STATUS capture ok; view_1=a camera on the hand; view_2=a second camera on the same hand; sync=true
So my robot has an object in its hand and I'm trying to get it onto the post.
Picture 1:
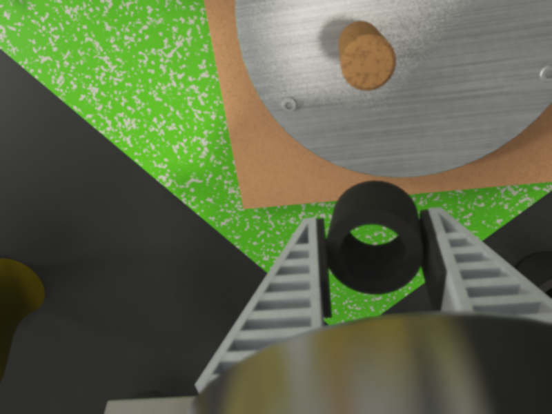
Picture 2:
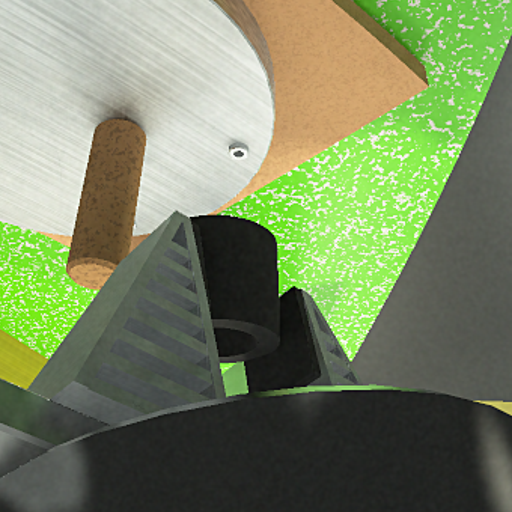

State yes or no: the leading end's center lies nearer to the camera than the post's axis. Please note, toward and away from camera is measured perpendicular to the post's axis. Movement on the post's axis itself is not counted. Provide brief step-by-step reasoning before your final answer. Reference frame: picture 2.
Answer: Leading end at [214, 245], post at [94, 277]
Gap along the axis ≈ 7.5 mm
Pushed straight on, it lands at [217, 210]
Its miss has a component of 82.4 px nearer to the camera
Scale that way ≈ 2.63 px/mm
Offset = 82.4 / 2.63 = 31.3 mm
=> yes
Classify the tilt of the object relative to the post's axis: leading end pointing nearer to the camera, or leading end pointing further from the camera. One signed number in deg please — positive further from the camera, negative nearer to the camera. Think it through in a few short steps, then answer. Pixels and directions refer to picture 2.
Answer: Leading end at [214, 245]
10 mm back along its center line: [214, 297]
If it were straight, that would be at [210, 294]
The difference has a component of 2.3 px further from the camera
At about 2.86 px/mm, that's 2.3 / 2.86 = 0.8 mm
Its back end leans asin(0.8 / 10) = 5° that way, so its leading end points nearer to the camera
=> -5
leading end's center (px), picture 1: [374, 219]
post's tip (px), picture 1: [368, 64]
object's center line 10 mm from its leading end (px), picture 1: [373, 237]
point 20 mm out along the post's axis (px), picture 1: [375, 79]
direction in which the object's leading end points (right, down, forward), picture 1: [0.21, -0.41, 0.89]
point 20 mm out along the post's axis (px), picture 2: [79, 360]
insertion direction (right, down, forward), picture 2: [0.17, -0.84, 0.52]
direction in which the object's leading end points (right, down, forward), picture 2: [0.09, -0.89, 0.46]
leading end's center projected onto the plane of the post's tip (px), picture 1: [372, 207]
